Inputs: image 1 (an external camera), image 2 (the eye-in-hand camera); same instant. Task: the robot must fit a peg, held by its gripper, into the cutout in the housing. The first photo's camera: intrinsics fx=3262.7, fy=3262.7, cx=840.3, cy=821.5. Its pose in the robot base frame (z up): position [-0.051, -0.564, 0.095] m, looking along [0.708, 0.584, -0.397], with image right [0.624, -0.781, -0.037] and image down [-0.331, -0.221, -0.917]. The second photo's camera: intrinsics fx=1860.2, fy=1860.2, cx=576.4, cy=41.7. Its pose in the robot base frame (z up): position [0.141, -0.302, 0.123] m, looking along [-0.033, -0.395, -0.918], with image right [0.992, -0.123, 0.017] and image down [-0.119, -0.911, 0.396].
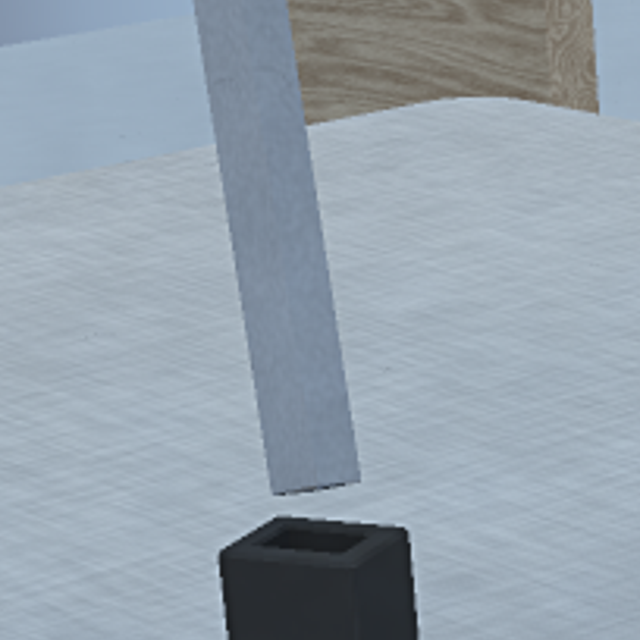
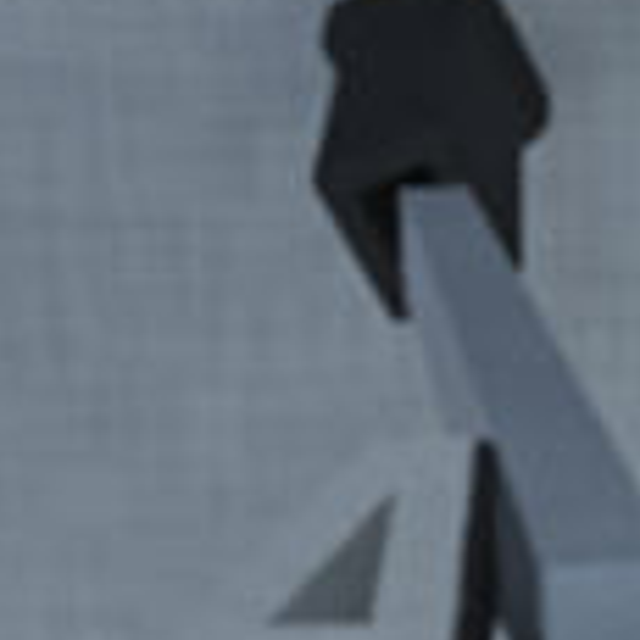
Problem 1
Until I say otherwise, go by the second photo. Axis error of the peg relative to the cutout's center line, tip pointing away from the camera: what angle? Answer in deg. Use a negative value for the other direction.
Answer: +19

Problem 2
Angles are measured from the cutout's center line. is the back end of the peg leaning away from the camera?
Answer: no
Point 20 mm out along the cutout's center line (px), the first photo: (288, 306)

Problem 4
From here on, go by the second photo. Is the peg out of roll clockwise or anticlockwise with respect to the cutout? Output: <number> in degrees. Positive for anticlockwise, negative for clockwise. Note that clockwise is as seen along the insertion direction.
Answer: -25

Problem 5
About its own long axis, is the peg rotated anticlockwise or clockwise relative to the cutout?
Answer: Clockwise
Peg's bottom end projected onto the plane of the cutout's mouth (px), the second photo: (438, 214)
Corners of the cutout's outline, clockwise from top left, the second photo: (355, 194), (425, 164), (477, 259), (408, 287)
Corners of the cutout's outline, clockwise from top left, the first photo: (255, 544), (287, 525), (371, 532), (340, 552)
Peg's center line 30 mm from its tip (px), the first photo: (260, 132)
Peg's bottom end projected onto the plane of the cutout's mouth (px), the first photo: (321, 531)
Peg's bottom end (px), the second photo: (436, 240)
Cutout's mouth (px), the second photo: (417, 227)

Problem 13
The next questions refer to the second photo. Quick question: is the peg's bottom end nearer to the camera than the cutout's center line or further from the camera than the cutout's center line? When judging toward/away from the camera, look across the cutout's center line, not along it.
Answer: Nearer

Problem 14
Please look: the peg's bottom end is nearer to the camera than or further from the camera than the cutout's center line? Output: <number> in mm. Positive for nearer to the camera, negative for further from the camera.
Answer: +1.2
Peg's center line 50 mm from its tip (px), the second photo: (537, 488)
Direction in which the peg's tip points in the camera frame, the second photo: [-0.16, -0.10, 0.98]
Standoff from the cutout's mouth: 3.8 mm
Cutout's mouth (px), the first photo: (313, 538)
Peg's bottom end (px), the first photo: (316, 489)
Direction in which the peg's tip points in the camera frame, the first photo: [0.14, 0.99, 0.08]

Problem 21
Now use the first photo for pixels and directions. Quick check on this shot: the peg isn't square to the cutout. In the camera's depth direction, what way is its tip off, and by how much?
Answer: Toward the camera, 19°
